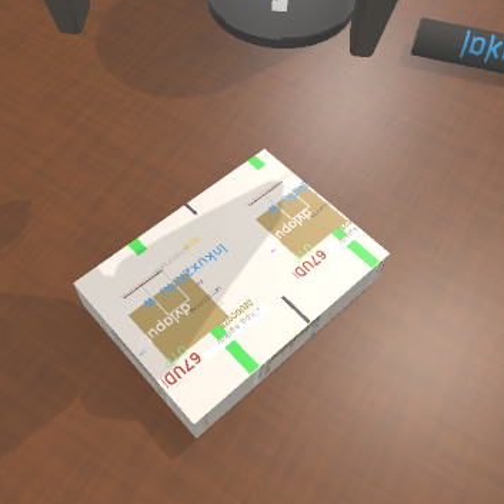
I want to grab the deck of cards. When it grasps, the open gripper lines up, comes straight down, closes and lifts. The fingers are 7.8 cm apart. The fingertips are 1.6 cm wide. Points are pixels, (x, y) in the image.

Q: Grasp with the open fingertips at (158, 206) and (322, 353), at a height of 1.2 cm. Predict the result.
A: It's held firmly, and lifts cleanly.
